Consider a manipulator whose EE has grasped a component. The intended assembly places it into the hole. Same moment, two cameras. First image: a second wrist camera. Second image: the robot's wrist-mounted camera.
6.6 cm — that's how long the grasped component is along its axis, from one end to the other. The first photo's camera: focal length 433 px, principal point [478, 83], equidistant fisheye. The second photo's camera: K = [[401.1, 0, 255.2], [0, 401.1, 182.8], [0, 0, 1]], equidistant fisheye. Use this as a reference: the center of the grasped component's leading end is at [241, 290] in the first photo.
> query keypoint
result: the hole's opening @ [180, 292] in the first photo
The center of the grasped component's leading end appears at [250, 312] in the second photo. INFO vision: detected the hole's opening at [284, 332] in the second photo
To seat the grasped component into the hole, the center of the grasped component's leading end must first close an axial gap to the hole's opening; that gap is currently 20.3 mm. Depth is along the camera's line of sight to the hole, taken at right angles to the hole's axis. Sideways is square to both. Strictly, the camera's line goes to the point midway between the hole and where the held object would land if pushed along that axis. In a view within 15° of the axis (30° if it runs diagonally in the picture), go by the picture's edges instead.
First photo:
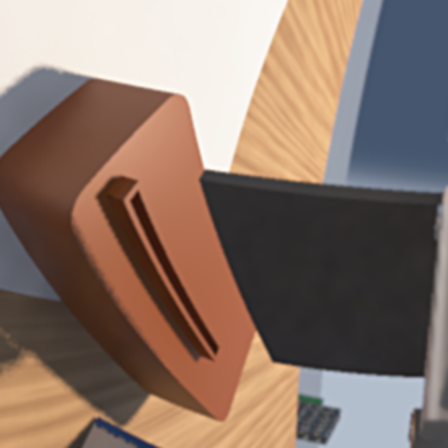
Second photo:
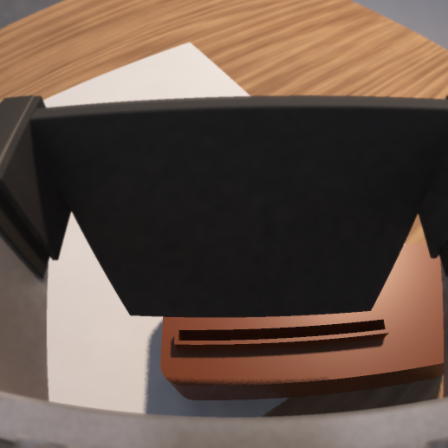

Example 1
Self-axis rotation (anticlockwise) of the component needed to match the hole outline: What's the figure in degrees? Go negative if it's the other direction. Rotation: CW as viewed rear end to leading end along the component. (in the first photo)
+1
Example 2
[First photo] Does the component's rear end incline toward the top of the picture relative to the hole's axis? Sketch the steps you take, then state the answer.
Leading end at [241, 290]
30 mm back along its center line: [378, 308]
If it were straight, that would be at [377, 318]
The difference has a component of 10.4 px toward the top of the picture
At about 4.63 px/mm, that's 10.4 / 4.63 = 2.2 mm
Its rear end leans asin(2.2 / 30) = 4° that way, so its leading end points toward the bottom of the picture
Answer: Yes
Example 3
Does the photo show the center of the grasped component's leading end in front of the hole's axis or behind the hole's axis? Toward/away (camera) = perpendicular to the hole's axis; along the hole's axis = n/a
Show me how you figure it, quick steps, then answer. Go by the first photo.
The first photo: leading end at [241, 290], hole at [180, 292]
The second photo: leading end at [250, 312], hole at [284, 332]
Let g be the gap along the axis, d the offset away from the first photo's camera, and s the offset downward in the first photo
s ≈ -4.7 mm
In the first photo it looks 12.9 mm out along the axis: 0.87 g + 0.49 d + 0.01 s = 12.9
In the second photo it looks -10.1 mm across the axis (right is positive): 0.7 d + 0.72 s = -10.1
Solving: g = 20.3 mm, d = -9.6 mm
Answer: In front
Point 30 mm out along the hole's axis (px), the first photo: [291, 323]
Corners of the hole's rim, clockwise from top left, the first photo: [138, 188], [219, 347], [215, 356], [129, 200]
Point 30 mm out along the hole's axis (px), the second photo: [293, 295]
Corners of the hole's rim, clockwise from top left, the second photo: [178, 329], [383, 319], [385, 329], [178, 340]
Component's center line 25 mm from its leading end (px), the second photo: [247, 262]
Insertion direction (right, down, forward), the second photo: [-0.02, 0.64, 0.77]
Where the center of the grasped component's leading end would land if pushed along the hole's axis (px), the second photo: [249, 335]
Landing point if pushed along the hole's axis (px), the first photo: [165, 267]
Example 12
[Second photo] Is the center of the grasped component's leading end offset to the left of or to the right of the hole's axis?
Left
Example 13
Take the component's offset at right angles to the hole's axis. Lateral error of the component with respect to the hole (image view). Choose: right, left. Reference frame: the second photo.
Left
